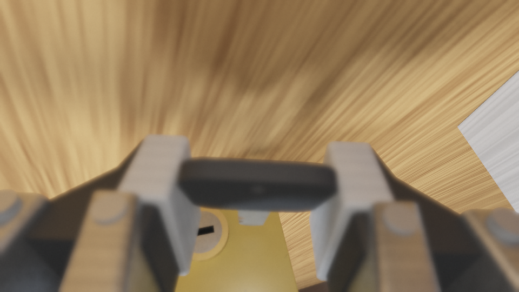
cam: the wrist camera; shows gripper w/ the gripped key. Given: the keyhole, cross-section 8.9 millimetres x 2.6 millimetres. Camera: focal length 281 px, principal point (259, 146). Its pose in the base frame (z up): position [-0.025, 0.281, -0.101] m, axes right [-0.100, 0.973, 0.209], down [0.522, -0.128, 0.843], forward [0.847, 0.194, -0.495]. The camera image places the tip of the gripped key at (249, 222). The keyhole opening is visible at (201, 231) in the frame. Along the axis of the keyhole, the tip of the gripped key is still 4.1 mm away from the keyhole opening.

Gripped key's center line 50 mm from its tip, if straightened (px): (250, 148)
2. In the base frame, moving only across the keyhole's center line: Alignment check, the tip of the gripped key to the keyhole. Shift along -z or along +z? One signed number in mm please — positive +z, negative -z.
-1.4
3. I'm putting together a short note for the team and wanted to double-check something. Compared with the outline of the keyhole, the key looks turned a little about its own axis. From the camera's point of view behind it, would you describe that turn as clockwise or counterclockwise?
Clockwise
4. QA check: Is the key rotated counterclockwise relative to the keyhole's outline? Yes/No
No
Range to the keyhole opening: 10.4 cm
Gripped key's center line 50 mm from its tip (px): (257, 186)
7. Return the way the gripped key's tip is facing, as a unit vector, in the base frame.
[0.99, 0.07, -0.15]
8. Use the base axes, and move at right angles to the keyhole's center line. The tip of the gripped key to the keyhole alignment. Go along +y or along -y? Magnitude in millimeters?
-y, 16.9 mm
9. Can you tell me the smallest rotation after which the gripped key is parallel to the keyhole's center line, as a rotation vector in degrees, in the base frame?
[1, -9, 0]
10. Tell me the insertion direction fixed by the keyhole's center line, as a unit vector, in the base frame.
[1.00, 0.07, 0.00]
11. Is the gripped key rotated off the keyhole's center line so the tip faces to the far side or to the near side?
Far side
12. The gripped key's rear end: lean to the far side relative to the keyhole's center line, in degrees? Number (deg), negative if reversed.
-9
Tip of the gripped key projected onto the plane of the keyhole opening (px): (249, 225)
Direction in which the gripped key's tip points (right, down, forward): [-0.06, 0.38, 0.92]
